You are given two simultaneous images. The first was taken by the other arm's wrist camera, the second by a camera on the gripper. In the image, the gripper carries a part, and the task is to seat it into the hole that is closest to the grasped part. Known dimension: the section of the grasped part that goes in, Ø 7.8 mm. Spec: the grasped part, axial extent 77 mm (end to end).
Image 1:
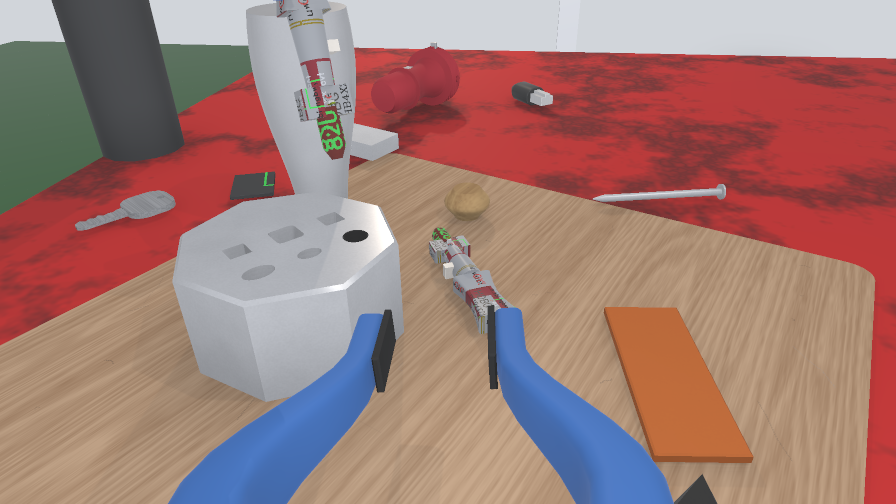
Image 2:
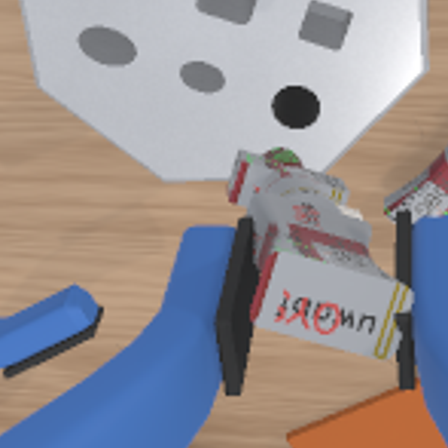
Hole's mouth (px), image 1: (355, 235)
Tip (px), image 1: (337, 158)
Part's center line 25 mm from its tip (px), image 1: (320, 83)
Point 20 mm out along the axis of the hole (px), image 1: (350, 185)
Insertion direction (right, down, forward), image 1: [0.01, 0.86, 0.51]
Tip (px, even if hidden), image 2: (277, 166)
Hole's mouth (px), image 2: (296, 107)
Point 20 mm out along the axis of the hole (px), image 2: (286, 159)
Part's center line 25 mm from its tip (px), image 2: (290, 199)
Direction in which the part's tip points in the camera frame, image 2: [-0.13, -0.14, 0.98]
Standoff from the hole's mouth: 29.1 mm
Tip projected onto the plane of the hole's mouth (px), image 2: (293, 88)
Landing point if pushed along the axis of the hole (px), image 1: (346, 233)
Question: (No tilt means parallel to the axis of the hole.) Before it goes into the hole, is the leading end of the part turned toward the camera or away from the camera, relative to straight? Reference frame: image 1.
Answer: toward
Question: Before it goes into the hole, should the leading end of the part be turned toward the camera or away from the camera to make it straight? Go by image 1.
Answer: away
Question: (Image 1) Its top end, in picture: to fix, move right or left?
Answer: right
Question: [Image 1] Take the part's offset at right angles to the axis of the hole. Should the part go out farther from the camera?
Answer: No
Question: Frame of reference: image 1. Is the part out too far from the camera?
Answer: Yes
